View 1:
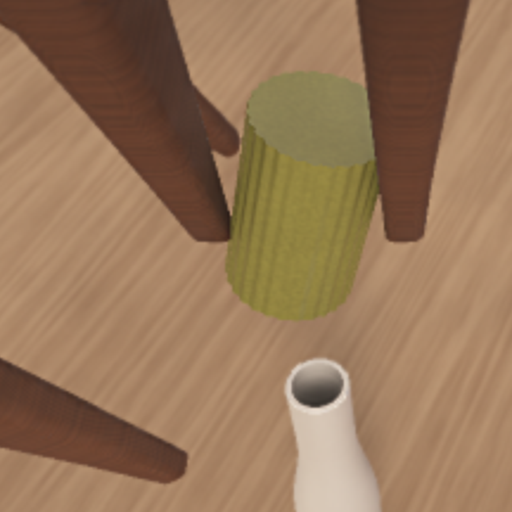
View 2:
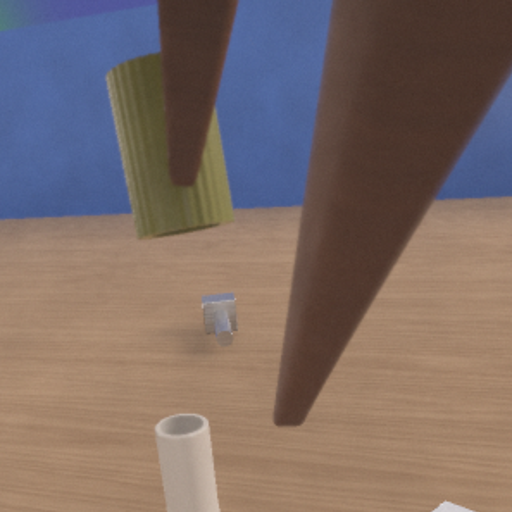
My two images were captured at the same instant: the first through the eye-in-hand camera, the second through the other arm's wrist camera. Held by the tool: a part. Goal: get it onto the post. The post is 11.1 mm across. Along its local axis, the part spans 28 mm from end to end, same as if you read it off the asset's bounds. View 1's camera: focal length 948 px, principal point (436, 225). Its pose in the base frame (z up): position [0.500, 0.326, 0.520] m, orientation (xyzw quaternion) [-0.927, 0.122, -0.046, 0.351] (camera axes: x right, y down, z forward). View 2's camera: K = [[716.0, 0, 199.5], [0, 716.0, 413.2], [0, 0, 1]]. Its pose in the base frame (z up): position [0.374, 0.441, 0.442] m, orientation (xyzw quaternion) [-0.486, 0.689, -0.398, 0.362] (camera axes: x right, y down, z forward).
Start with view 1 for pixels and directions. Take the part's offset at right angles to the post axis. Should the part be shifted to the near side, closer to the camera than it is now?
No
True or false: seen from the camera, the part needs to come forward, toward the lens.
False
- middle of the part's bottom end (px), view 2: (186, 230)
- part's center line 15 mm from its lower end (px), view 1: (306, 194)
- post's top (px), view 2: (181, 424)
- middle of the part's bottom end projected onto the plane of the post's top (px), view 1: (316, 413)
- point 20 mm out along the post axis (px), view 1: (305, 317)
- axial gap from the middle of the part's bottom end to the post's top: 38.7 mm
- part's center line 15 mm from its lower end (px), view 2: (170, 145)
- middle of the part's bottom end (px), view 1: (290, 271)
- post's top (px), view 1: (317, 384)
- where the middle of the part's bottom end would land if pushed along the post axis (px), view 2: (208, 421)
